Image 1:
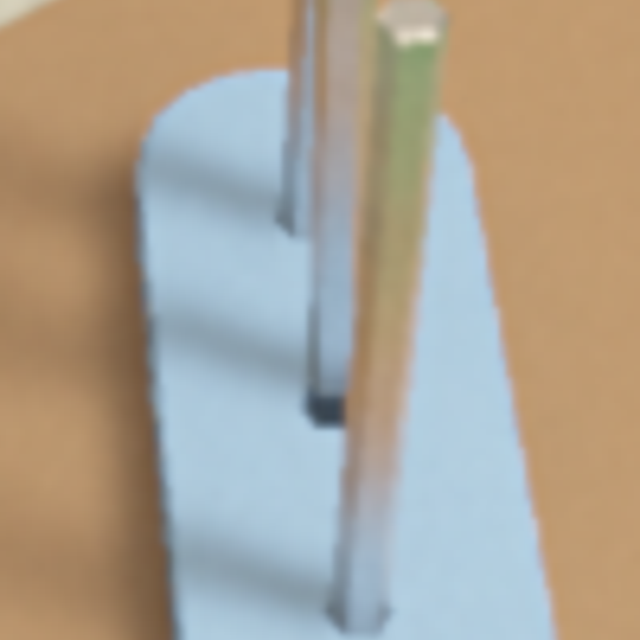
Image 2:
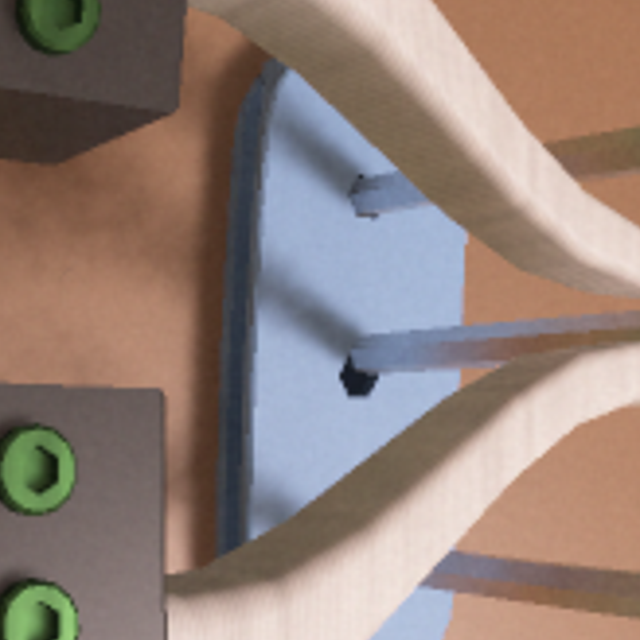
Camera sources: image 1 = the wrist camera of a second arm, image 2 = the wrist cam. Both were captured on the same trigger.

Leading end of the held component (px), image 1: (335, 380)
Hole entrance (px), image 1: (330, 405)
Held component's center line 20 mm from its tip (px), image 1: (340, 210)
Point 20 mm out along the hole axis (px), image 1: (343, 238)
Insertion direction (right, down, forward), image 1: [0.04, 0.69, 0.72]
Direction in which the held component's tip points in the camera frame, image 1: [0.08, 0.70, 0.71]
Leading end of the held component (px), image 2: (365, 355)
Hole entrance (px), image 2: (358, 376)
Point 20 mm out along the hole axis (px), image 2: (467, 373)
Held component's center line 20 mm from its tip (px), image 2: (470, 347)
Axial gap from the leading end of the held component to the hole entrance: 0 mm
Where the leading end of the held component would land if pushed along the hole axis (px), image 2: (364, 355)
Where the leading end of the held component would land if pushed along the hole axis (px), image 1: (335, 382)
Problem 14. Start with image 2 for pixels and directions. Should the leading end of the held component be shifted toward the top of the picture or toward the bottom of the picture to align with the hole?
Down
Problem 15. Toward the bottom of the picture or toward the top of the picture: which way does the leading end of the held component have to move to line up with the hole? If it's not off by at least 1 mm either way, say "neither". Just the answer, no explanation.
Down
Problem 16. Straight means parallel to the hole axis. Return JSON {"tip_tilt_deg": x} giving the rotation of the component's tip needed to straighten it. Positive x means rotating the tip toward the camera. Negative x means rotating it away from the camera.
{"tip_tilt_deg": 2}
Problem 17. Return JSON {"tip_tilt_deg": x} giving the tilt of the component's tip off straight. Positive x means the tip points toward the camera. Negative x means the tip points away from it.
{"tip_tilt_deg": -2}
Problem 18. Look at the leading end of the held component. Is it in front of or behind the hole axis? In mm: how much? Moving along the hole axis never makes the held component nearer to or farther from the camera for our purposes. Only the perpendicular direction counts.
1 mm behind
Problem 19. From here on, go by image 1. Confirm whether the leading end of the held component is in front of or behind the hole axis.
Behind
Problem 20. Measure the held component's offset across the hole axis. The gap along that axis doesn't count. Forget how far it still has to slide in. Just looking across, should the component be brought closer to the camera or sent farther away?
closer
